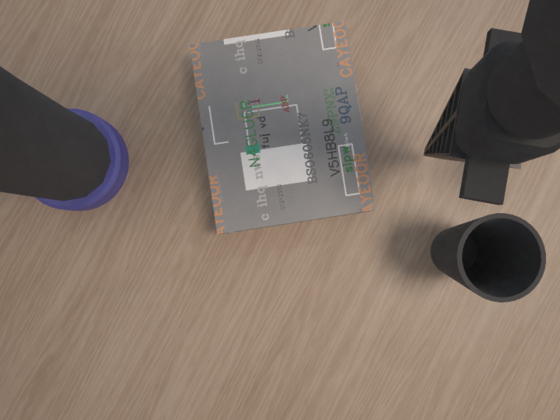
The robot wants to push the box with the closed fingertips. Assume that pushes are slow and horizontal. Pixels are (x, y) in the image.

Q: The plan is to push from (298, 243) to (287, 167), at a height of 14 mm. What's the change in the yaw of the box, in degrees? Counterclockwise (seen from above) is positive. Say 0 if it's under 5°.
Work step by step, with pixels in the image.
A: In the image, it goes mostly up.
The center of mass is at (282, 131).
The push's line passes through the center of mass.
Pushing up, through the center of mass, slides it with almost no turn.
Answer: 0
